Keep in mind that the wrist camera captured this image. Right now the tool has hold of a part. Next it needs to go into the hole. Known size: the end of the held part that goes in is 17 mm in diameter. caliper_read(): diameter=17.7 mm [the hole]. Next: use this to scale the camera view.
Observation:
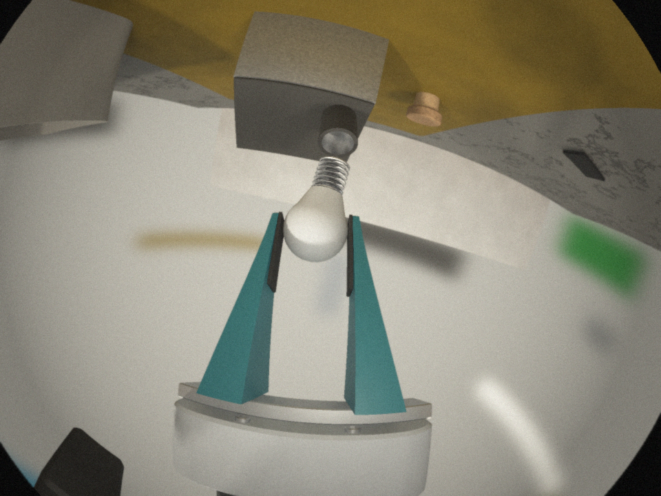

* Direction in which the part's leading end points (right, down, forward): [0.27, -0.96, 0.10]
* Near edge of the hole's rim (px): (338, 131)
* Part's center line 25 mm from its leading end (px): (321, 207)

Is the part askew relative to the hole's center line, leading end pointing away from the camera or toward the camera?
Toward

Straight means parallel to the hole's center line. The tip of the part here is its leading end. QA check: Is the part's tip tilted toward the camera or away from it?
The tip is tilted 17° toward the camera.
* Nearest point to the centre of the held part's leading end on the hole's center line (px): (337, 160)
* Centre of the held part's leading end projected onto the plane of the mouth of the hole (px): (335, 146)
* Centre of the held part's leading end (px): (334, 163)
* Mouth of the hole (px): (337, 143)
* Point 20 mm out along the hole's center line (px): (336, 169)

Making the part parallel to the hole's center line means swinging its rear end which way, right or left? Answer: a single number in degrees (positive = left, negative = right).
-12

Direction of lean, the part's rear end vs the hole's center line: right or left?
Left
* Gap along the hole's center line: 0.0136 m

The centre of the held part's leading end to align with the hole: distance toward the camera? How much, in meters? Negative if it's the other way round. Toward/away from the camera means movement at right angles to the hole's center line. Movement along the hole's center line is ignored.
0.0024
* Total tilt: 21°
